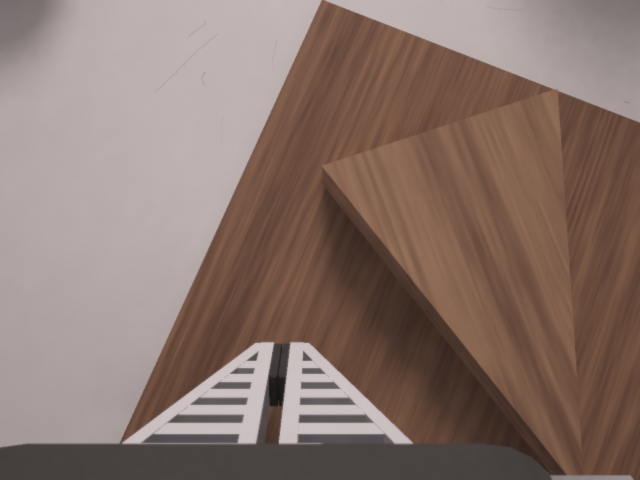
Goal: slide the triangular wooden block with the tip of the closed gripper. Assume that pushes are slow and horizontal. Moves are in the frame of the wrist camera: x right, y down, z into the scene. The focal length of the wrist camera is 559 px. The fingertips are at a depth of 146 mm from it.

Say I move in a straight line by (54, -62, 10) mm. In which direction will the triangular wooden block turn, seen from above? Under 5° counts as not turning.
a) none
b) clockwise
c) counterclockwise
b

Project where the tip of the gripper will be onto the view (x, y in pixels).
(480, 125)

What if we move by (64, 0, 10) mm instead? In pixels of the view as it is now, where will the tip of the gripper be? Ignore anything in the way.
(513, 349)
